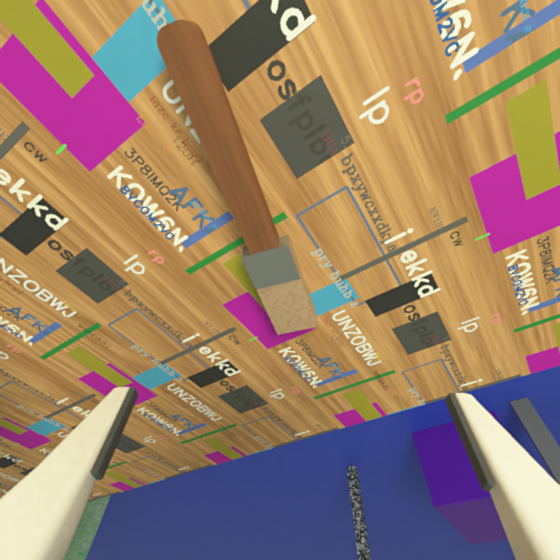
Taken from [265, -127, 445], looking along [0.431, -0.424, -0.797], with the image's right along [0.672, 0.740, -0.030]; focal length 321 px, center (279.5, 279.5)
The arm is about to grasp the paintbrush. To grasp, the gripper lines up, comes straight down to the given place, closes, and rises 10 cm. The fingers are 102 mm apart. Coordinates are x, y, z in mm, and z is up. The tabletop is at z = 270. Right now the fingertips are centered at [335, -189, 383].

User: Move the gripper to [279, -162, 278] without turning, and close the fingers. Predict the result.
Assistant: It's held firmly, and lifts cleanly.
